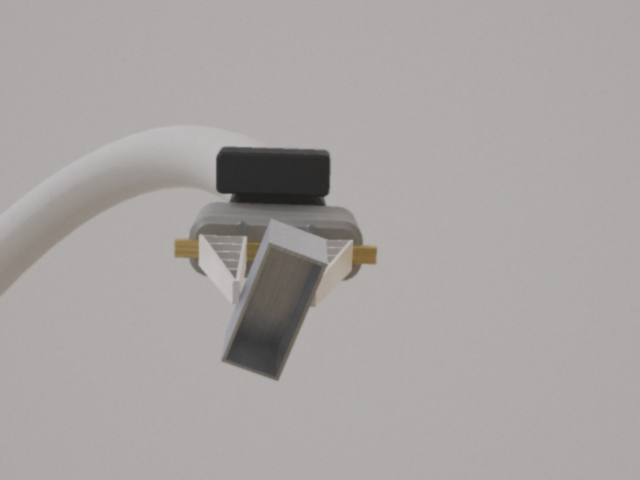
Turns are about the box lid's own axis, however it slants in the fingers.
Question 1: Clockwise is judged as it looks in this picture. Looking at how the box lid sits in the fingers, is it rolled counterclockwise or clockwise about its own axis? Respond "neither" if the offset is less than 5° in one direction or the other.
Clockwise
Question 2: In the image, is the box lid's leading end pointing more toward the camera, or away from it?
Toward
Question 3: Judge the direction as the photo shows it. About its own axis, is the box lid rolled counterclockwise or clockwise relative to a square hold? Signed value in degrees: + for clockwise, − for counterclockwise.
19
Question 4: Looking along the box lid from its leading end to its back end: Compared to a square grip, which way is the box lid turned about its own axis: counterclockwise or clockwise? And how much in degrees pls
19° clockwise
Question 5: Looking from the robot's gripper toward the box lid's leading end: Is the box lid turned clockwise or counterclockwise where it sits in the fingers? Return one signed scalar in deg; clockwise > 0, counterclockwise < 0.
-19
